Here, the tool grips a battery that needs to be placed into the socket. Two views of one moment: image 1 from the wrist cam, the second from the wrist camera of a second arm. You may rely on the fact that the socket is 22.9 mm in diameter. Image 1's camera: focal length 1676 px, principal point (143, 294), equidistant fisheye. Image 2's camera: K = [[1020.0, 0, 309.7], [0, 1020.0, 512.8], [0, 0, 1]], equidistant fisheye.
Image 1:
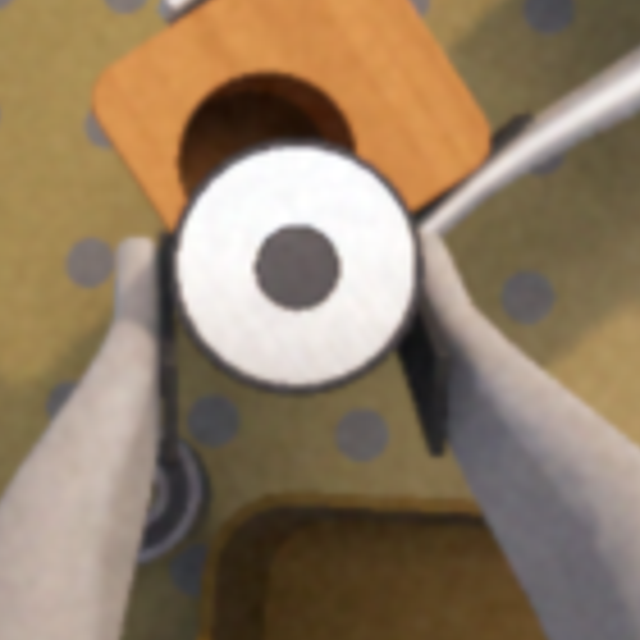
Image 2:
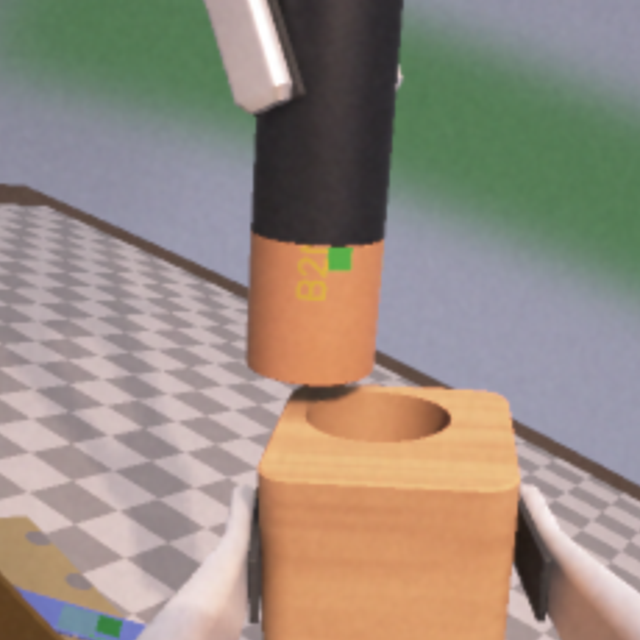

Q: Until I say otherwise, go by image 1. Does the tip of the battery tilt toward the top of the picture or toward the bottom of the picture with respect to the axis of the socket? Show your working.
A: Tip at (263, 281)
50 mm back along its center line: (284, 272)
If it were straight, that would be at (293, 310)
The difference has a component of 38.0 px toward the top of the picture
At about 10.74 px/mm, that's 38.0 / 10.74 = 3.5 mm
Its back end leans asin(3.5 / 50) = 4° that way, so its tip points toward the bottom of the picture
Answer: Down
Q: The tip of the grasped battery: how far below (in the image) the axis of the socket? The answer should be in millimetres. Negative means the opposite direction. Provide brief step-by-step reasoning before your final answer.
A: Tip at (263, 281), socket at (267, 161)
Gap along the axis ≈ 5.1 mm
Pushed straight in, it lands at (261, 279)
Its miss has a component of 118.4 px toward the bottom of the picture
Scale that way ≈ 7.96 px/mm
Offset = 118.4 / 7.96 = 14.9 mm
Answer: 14.9
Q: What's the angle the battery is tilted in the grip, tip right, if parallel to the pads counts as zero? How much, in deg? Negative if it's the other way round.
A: 1
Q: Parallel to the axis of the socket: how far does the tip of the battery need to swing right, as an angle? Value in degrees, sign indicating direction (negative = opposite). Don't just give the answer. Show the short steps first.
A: Tip at (263, 281)
50 mm back along its center line: (284, 272)
If it were straight, that would be at (293, 310)
The difference has a component of 8.8 px left
At about 10.71 px/mm, that's 8.8 / 10.71 = 0.8 mm
Its back end leans asin(0.8 / 50) = 1° that way, so its tip points right
Answer: -1
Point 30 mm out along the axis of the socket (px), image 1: (283, 156)
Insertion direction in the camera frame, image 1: [0.02, -0.06, 1.00]
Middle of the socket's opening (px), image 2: (378, 415)
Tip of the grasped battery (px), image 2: (309, 365)
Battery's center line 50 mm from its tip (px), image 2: (329, 56)
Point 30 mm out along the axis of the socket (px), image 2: (381, 225)
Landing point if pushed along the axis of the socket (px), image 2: (309, 394)
